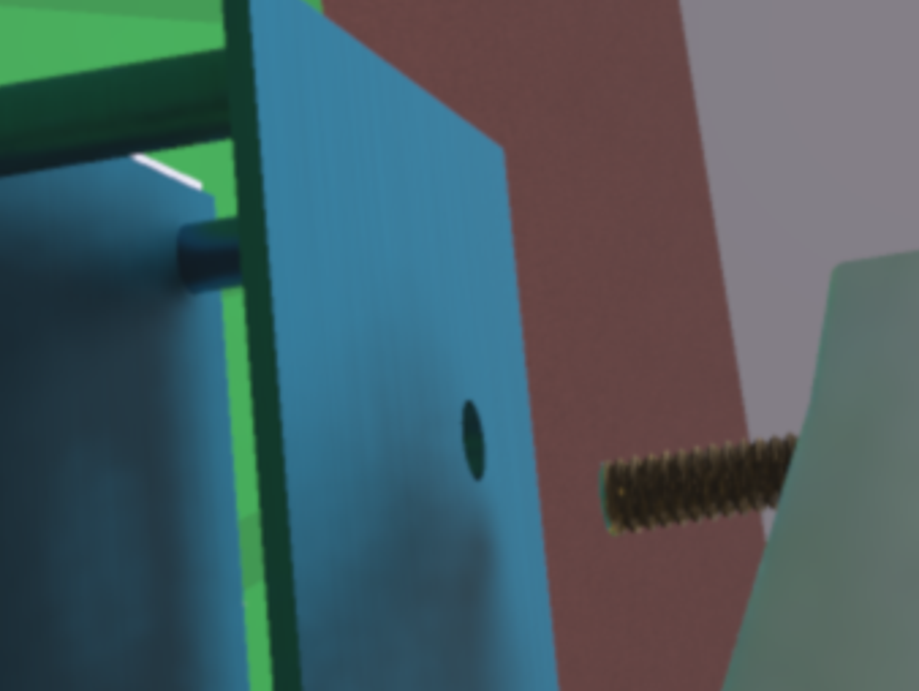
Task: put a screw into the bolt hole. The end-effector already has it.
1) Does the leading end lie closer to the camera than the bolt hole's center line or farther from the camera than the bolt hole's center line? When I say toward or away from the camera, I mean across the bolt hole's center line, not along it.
farther
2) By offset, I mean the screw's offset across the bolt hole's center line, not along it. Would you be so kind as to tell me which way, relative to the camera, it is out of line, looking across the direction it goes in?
Away from the camera
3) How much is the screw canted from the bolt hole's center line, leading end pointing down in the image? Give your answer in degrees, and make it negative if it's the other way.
0
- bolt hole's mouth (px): [473, 440]
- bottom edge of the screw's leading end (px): [613, 536]
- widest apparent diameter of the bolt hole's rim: 83 px
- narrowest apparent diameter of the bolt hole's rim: 22 px
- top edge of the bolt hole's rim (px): [468, 399]
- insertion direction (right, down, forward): [-0.99, 0.16, 0.05]
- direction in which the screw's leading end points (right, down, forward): [-0.99, 0.16, 0.05]
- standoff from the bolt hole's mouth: 0.7 cm
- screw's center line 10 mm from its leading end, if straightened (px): [760, 475]
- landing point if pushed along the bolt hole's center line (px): [494, 516]
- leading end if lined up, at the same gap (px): [588, 422]
